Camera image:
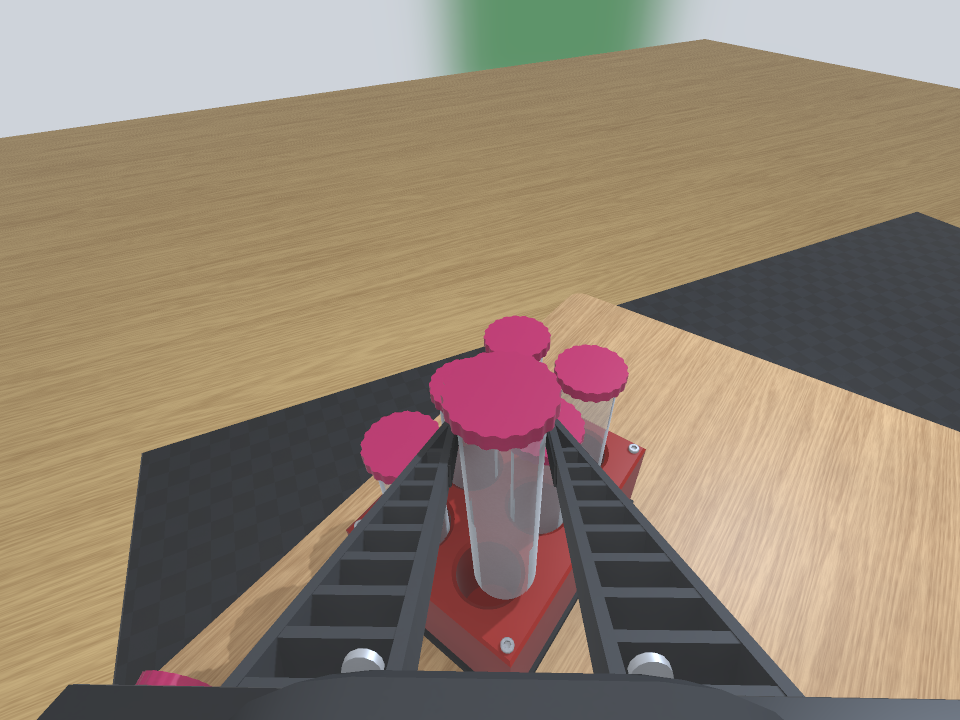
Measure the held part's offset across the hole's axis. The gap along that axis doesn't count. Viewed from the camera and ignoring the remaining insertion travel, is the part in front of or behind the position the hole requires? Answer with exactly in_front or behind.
in_front
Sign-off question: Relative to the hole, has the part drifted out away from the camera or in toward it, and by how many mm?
In toward the camera, 2.4 mm
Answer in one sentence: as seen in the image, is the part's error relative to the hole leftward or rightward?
Its error is rightward.
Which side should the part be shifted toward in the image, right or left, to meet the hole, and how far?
Left, 7.7 mm
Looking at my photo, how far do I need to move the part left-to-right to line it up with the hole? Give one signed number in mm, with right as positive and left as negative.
-7.7 mm
